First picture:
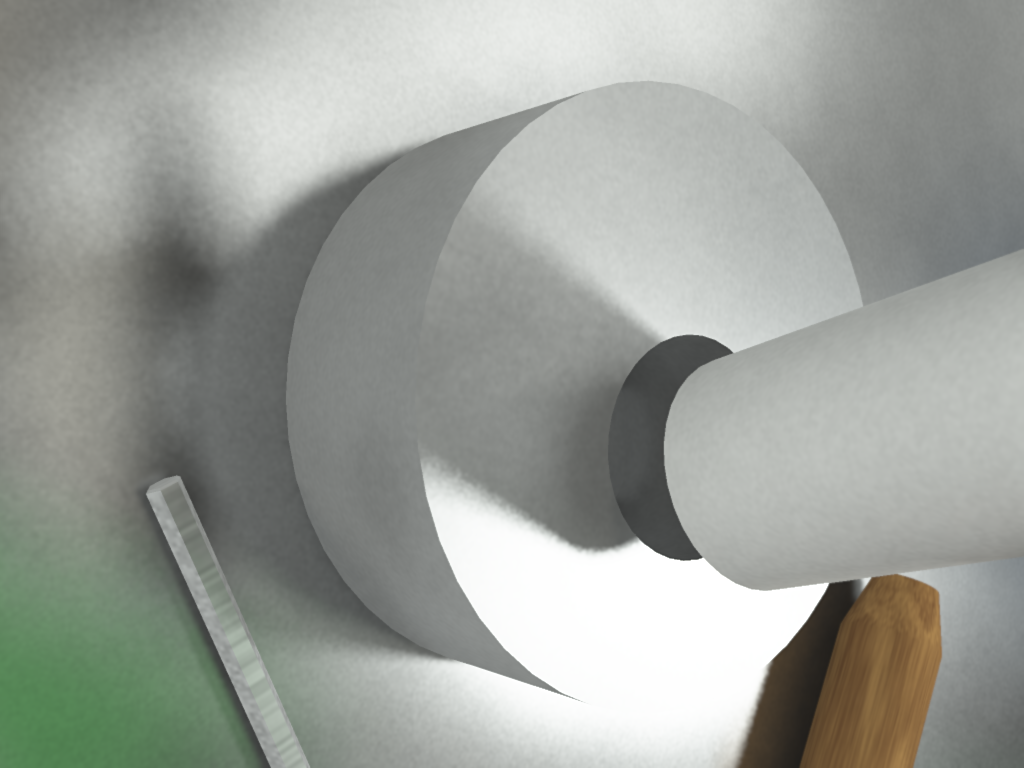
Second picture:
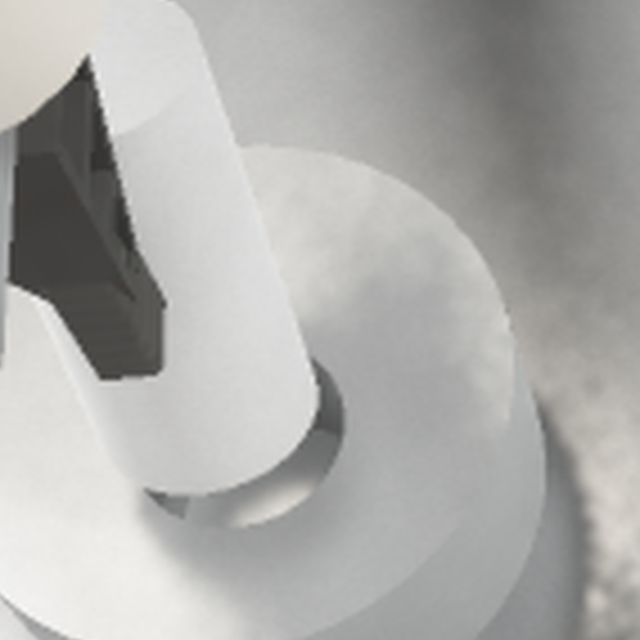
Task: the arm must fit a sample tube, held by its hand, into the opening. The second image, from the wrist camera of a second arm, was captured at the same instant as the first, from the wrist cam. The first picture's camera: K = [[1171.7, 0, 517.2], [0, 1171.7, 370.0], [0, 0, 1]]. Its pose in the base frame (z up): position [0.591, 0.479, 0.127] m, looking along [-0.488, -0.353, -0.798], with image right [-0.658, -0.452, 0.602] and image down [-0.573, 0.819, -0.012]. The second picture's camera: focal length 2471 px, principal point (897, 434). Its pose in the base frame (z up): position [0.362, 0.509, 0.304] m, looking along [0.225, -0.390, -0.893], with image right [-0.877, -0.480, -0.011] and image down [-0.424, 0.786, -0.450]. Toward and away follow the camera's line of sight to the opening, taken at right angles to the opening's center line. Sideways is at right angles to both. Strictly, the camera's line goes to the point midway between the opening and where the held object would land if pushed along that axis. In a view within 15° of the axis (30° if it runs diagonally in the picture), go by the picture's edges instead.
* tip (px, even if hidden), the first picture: (745, 473)
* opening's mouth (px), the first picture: (692, 447)
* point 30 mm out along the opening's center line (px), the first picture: (913, 459)
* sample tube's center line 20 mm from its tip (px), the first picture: (893, 437)
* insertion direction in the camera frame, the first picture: [-0.60, 0.01, 0.80]
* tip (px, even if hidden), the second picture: (211, 416)
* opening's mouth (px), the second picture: (237, 430)
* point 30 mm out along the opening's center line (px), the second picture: (172, 312)
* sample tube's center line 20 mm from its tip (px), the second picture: (166, 303)
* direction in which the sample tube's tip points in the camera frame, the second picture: [0.04, 0.65, 0.76]
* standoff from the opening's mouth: 9.0 mm
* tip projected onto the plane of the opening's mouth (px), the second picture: (230, 449)
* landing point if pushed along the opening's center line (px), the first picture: (687, 469)

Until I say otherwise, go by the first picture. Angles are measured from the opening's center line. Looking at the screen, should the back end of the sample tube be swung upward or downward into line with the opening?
downward

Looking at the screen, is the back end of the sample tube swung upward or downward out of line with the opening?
upward

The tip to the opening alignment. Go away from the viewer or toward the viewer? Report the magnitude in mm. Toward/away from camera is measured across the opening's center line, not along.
0.7 mm away

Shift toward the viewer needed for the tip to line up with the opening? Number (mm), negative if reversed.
-0.7

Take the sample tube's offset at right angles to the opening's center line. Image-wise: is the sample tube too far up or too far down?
Too far down

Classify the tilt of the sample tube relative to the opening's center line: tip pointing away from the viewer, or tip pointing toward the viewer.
away

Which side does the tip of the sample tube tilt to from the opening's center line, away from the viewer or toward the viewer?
away

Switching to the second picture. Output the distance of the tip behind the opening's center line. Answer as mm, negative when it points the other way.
-1.9

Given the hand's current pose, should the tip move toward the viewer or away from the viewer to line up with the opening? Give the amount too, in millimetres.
1.9 mm away

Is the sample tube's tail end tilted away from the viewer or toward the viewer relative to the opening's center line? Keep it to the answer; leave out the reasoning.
away

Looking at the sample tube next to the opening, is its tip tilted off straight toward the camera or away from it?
Its tip is tilted off toward the camera.
